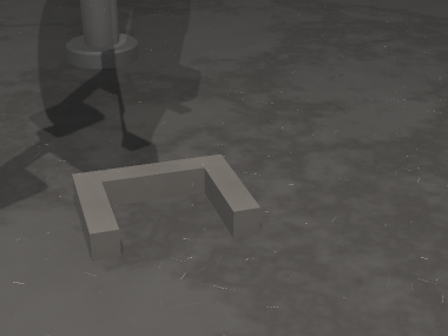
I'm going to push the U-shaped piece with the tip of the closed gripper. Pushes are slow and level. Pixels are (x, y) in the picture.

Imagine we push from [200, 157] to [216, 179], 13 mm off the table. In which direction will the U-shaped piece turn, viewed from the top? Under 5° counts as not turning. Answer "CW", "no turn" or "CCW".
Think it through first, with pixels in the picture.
In the picture, it goes mostly down.
The center of mass is at [159, 196].
The push's line passes right of the center of mass.
Pushing down, right of the center of mass, turns it clockwise.
Answer: CW
